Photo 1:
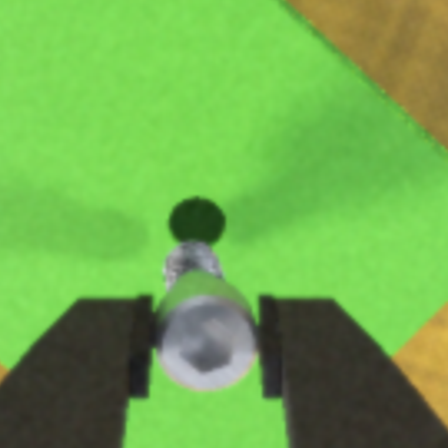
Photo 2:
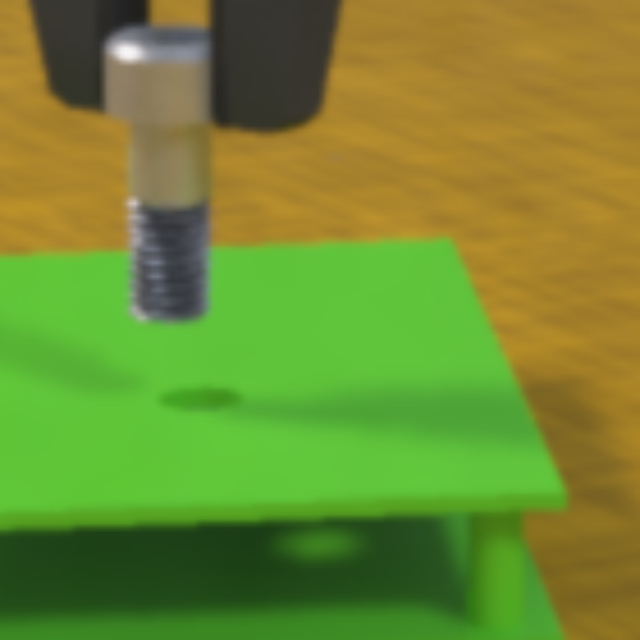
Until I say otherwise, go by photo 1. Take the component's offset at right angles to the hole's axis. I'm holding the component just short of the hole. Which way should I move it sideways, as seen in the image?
Right.

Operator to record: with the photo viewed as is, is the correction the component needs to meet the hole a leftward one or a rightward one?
Rightward

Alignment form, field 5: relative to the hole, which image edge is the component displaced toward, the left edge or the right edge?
Left edge

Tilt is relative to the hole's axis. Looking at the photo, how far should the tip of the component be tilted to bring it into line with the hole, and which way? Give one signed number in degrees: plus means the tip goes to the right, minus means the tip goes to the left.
3°

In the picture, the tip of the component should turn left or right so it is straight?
right

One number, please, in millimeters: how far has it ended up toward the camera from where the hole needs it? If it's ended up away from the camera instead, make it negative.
-3.2 mm

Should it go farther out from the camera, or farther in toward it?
Farther in toward the camera, 3.2 mm.
